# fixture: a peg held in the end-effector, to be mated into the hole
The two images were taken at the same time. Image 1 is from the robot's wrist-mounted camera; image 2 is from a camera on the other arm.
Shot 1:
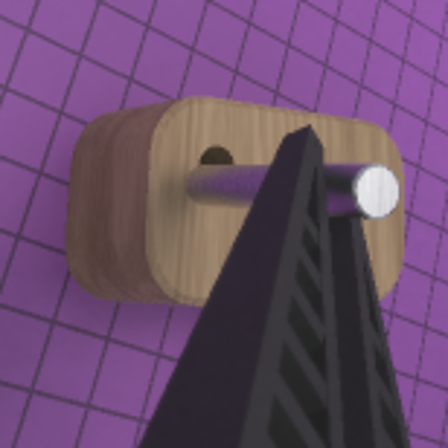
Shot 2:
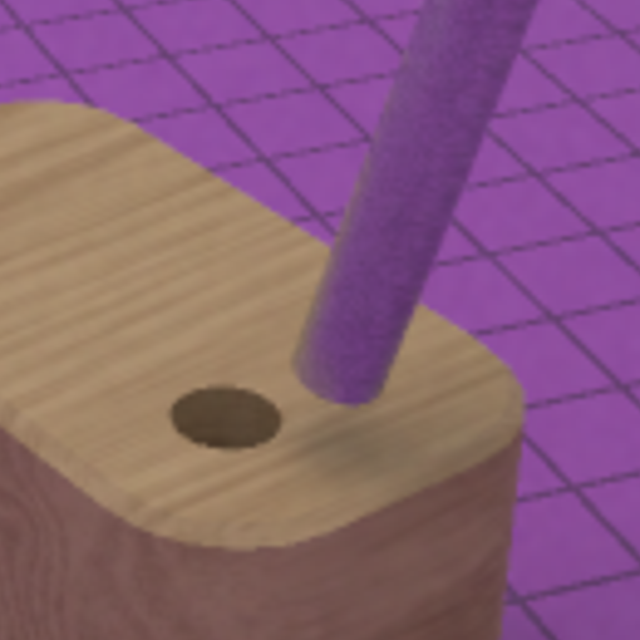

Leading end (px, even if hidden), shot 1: [203, 184]
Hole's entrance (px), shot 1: [216, 168]
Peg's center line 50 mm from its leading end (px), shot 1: [337, 190]
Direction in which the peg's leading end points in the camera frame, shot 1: [-0.47, 0.16, 0.87]
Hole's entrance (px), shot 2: [225, 417]
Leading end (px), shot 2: [336, 375]
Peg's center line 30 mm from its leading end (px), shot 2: [455, 66]
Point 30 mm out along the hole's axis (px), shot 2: [244, 82]
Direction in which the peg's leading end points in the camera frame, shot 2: [-0.18, 0.78, 0.60]
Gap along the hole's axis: 7 mm
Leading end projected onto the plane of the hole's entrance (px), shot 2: [330, 448]
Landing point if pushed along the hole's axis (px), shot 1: [182, 186]

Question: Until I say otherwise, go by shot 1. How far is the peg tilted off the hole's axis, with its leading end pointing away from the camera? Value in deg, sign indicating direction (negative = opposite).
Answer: 14

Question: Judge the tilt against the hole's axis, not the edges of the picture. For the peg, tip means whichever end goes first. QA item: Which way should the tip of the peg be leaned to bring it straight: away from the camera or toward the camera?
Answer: The tip should be leaned 14° toward the camera.

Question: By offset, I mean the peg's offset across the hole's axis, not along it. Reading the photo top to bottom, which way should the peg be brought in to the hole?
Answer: Toward the top

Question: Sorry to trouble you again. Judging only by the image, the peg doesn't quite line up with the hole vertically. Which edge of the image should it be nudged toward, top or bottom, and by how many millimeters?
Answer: Top, 3 mm

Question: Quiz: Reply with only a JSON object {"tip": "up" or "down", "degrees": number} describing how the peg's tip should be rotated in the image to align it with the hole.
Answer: {"tip": "down", "degrees": 2}

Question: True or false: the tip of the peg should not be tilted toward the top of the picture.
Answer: True

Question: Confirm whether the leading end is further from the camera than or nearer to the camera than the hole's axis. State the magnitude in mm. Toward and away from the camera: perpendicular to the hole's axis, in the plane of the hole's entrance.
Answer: Nearer, 8 mm

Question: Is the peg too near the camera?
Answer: Yes

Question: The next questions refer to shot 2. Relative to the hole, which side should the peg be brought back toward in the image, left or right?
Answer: Left

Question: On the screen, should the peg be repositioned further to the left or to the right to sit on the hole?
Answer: It should be repositioned further to the left.
